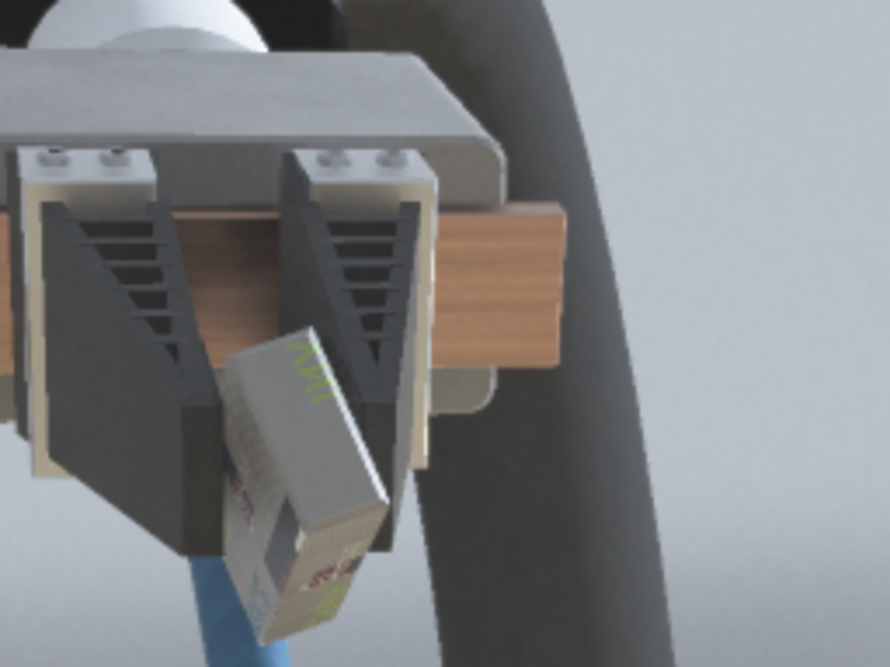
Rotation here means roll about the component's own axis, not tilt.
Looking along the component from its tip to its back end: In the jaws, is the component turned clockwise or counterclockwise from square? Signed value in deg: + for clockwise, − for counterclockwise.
-19

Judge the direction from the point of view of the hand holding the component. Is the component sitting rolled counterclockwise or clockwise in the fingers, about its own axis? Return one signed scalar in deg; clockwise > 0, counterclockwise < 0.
+19

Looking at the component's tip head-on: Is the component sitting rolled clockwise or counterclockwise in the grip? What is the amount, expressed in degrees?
19° counterclockwise
